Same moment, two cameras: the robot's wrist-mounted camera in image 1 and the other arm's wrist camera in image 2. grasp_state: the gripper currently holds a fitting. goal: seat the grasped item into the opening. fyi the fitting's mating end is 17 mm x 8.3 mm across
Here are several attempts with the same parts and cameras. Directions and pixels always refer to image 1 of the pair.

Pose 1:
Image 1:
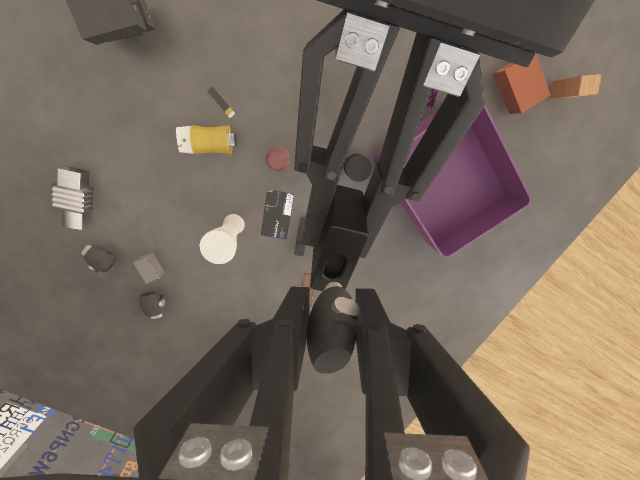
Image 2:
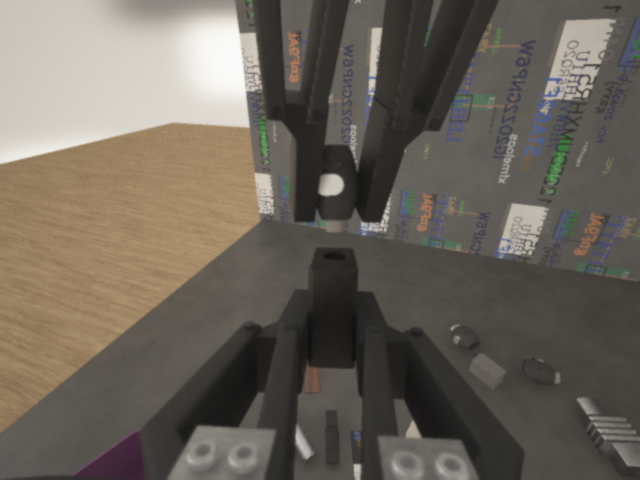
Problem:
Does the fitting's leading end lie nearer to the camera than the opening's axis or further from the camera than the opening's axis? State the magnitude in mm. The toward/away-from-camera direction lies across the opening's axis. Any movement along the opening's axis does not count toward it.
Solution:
Further, 6.9 mm

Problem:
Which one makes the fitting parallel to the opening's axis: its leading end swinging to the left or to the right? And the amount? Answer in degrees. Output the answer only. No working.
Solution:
Right, 1°

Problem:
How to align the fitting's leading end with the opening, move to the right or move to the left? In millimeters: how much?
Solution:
Right, 2.0 mm

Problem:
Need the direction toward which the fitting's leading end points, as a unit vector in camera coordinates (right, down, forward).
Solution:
[0.01, -0.65, 0.76]

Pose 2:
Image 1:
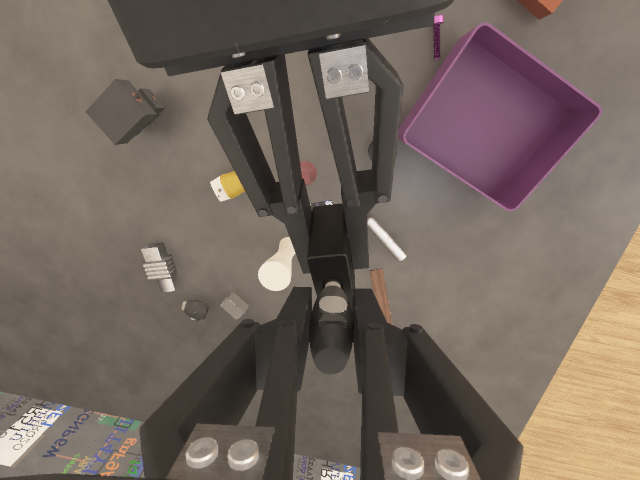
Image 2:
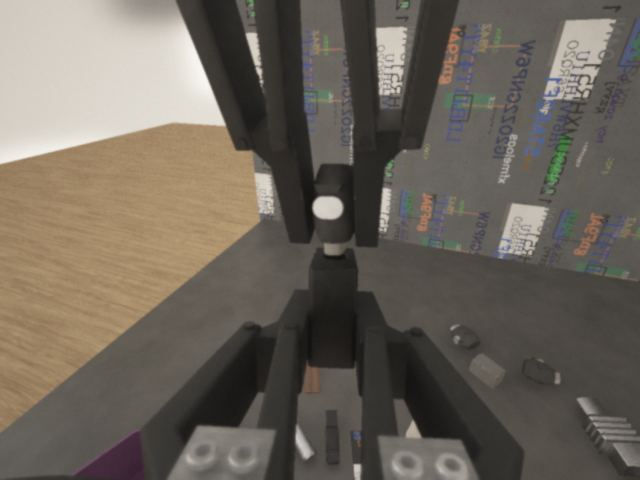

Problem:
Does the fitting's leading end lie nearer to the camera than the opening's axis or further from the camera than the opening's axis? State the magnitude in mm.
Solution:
Nearer, 2.7 mm

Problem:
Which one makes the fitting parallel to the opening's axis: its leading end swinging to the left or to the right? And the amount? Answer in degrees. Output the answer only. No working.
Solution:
0°

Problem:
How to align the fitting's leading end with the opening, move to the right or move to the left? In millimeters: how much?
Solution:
Right, 0.3 mm

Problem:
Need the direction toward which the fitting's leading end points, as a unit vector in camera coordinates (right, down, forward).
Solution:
[0.05, -0.65, 0.76]

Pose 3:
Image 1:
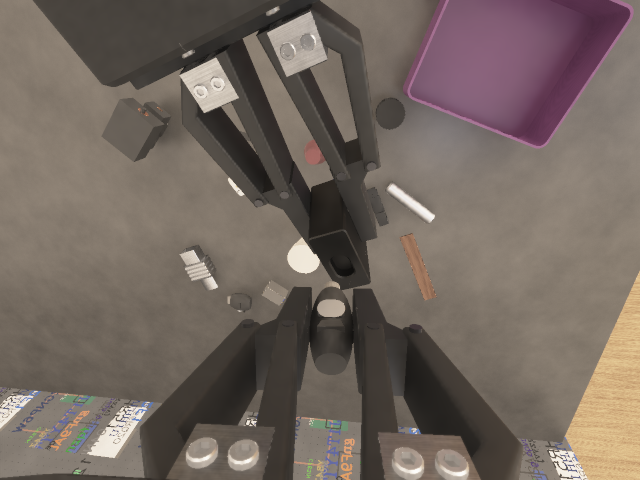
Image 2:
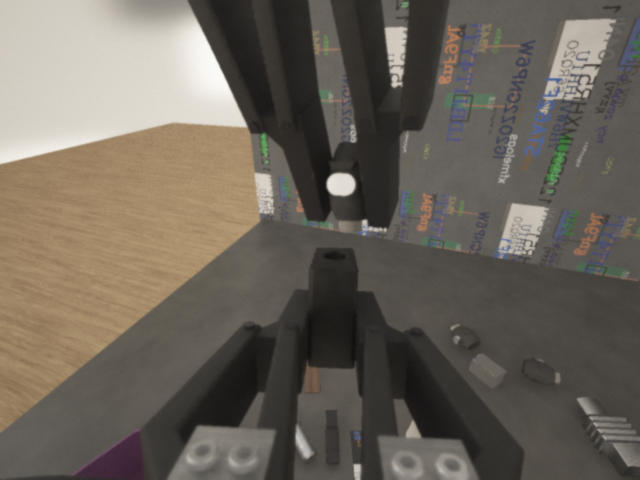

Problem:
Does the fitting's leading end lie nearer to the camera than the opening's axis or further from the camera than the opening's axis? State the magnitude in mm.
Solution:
Further, 4.9 mm

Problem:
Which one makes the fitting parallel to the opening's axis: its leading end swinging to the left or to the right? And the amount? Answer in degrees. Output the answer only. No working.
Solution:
Left, 1°

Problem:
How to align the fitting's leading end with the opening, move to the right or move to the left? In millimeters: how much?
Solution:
Right, 6.0 mm

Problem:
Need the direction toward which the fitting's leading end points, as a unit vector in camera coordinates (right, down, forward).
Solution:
[0.04, -0.71, 0.70]

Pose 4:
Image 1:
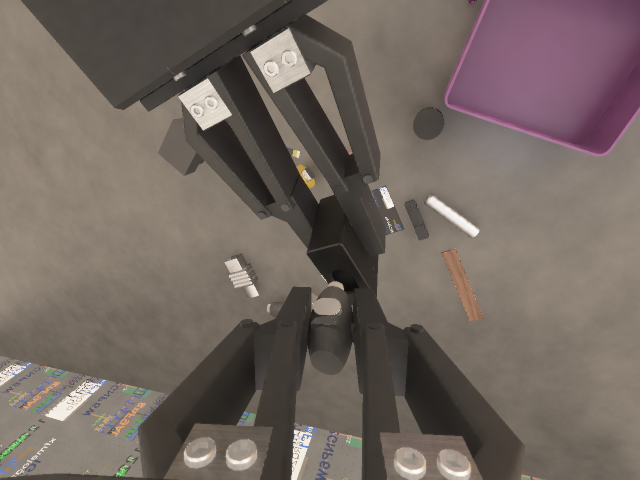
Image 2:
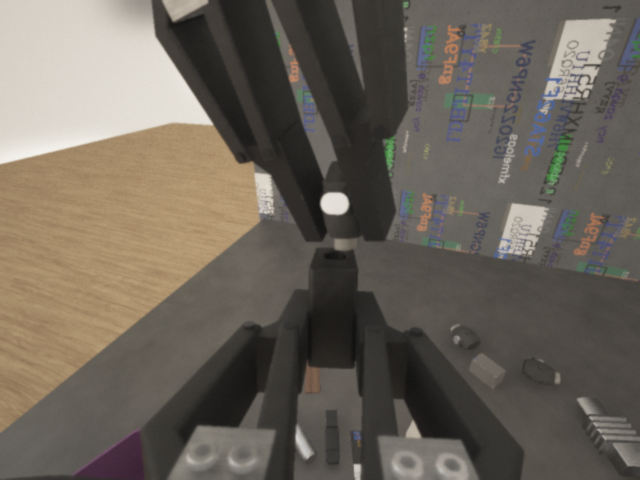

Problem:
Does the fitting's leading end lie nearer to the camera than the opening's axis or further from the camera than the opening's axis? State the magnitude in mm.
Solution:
Further, 3.9 mm

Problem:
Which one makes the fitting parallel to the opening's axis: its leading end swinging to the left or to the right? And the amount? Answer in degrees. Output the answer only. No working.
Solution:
0°

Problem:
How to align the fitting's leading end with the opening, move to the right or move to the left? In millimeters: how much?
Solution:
Right, 3.4 mm

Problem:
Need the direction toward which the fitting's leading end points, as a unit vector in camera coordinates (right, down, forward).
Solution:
[0.15, -0.69, 0.71]
